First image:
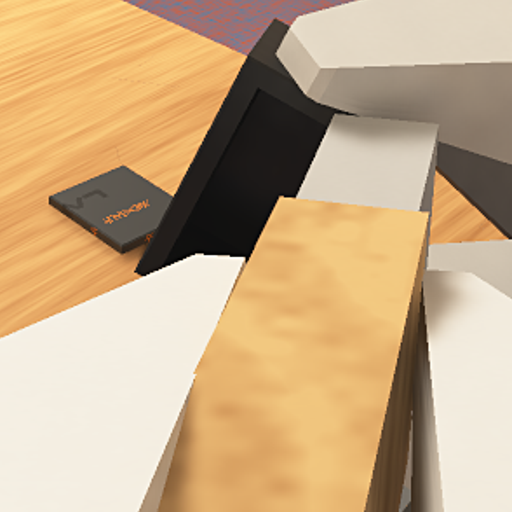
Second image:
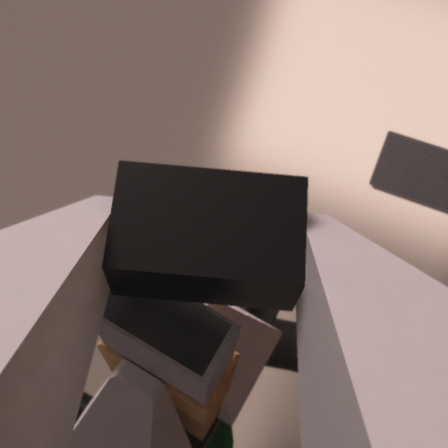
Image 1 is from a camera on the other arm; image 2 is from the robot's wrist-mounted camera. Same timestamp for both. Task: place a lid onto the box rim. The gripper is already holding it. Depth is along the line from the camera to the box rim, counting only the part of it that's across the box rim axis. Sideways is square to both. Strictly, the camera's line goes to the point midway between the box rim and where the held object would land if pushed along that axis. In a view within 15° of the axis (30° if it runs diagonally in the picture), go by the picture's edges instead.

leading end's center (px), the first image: (258, 209)
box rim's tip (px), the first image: (379, 219)
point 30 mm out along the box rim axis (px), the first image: (409, 120)
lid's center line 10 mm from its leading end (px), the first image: (277, 172)
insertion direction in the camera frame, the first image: [-0.17, 0.39, -0.90]
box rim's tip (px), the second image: (163, 318)
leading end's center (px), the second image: (206, 253)
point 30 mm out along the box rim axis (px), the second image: (153, 254)
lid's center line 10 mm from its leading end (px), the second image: (207, 230)
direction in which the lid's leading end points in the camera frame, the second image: [-0.01, 0.42, 0.91]
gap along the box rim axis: 0 mm
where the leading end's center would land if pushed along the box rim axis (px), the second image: (206, 253)
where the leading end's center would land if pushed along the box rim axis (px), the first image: (258, 209)

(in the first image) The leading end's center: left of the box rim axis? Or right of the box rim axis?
left

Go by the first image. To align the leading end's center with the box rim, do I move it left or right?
right

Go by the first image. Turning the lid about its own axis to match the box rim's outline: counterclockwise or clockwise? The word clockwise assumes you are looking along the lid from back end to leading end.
clockwise

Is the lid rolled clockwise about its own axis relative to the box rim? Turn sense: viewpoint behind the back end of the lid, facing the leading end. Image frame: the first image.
no
